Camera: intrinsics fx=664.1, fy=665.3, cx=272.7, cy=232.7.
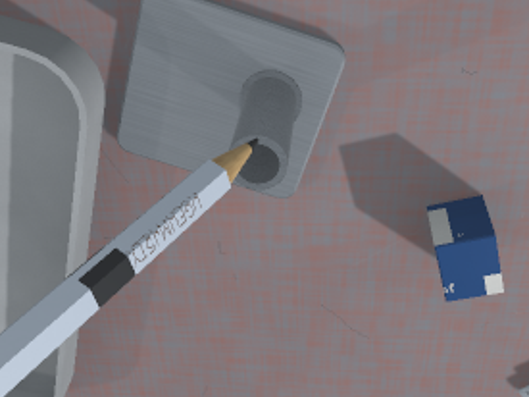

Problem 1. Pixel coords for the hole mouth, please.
[257, 164]
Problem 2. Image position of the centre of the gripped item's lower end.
[257, 139]
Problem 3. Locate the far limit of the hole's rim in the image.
[252, 183]
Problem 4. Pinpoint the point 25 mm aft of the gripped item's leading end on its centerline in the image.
[199, 190]
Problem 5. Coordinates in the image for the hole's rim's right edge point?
[279, 169]
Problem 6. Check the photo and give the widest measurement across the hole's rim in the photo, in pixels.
45
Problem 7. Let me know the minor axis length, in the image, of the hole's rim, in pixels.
39
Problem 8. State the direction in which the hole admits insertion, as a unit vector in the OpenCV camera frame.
[0.08, -0.57, 0.82]
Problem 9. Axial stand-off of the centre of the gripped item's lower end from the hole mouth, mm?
12 mm
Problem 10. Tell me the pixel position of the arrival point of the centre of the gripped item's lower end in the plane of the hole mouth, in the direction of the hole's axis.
[261, 119]
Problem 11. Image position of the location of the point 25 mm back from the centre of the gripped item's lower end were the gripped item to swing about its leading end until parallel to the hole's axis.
[246, 188]
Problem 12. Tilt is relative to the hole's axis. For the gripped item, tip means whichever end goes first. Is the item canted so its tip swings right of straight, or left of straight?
Right
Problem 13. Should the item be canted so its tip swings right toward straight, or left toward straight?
Left
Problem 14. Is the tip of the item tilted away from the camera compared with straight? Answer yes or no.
no
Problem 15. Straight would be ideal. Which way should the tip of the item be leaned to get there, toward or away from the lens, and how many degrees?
Away from the lens, 13°
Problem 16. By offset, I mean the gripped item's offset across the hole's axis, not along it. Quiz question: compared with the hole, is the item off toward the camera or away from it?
Toward it
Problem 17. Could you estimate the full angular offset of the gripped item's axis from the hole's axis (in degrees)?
29
